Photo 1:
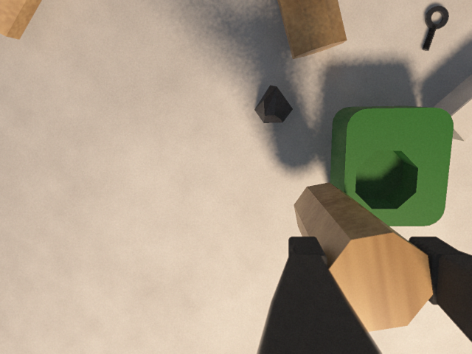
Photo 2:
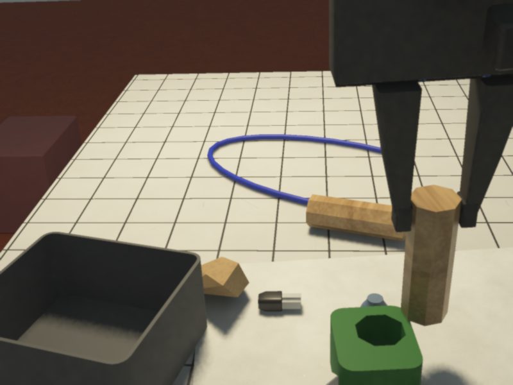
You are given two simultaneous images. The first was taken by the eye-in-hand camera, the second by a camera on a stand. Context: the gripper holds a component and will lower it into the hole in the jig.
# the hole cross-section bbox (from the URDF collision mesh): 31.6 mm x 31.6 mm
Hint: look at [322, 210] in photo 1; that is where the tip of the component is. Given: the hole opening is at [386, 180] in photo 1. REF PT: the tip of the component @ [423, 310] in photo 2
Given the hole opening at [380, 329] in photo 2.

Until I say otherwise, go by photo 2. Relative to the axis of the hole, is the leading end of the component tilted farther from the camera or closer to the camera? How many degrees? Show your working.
Leading end at [423, 310]
50 mm back along its center line: [429, 251]
If it were straight, that would be at [429, 248]
The difference has a component of 2.9 px closer to the camera
At about 0.83 px/mm, that's 2.9 / 0.83 = 3.5 mm
Its rear end leans asin(3.5 / 50) = 4° that way, so its leading end points farther from the camera
Answer: 4° farther
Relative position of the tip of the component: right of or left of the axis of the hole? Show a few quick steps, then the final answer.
Leading end at [423, 310], hole at [380, 329]
Gap along the axis ≈ 1.5 mm
Pushed straight in, it lands at [423, 312]
Its miss has a component of 42.2 px right
Scale that way ≈ 1.52 px/mm
Offset = 42.2 / 1.52 = 27.8 mm
Answer: right
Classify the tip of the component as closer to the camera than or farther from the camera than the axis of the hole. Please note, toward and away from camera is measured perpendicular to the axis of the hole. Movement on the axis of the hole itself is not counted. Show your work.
Photo 2: leading end at [423, 310], hole at [380, 329]
Photo 1: leading end at [322, 210], hole at [386, 180]
Let g be the gap along the axis, d the offset away from photo 2's camera, and s the offset to the right in photo 2
s ≈ 27.8 mm
In photo 2 it looks 15.6 mm out along the axis: 0.77 g + 0.63 d - 0.02 s = 15.6
In photo 1 it looks 31.7 mm across the axis (down is positive): 0.95 d + 0.32 s = 31.7
Solving: g = 1.3 mm, d = 24.0 mm
Answer: farther
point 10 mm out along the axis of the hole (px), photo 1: [393, 184]
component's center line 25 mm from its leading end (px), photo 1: [332, 222]
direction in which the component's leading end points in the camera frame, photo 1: [0.05, -0.14, 0.99]
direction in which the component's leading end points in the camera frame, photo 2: [0.06, 0.85, 0.53]
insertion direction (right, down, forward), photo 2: [0.04, 0.88, 0.47]
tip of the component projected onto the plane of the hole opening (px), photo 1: [322, 209]
